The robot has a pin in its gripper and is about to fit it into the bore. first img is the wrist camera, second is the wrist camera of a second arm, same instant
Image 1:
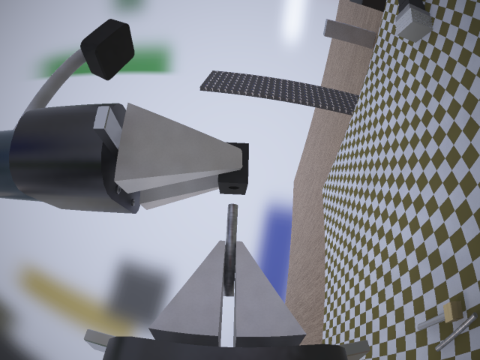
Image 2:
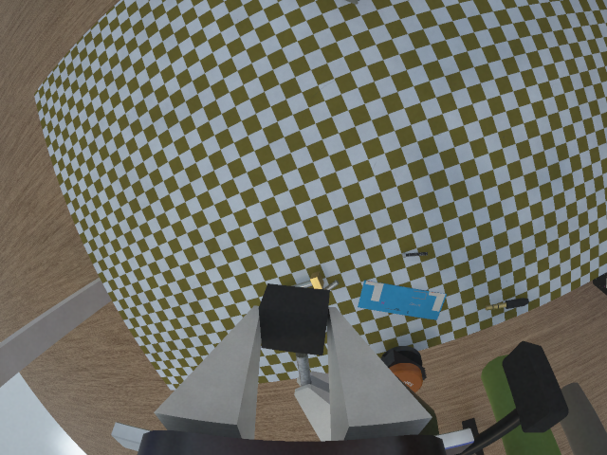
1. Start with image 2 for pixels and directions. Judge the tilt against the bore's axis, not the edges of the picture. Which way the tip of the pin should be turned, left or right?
It should be turned to the right.
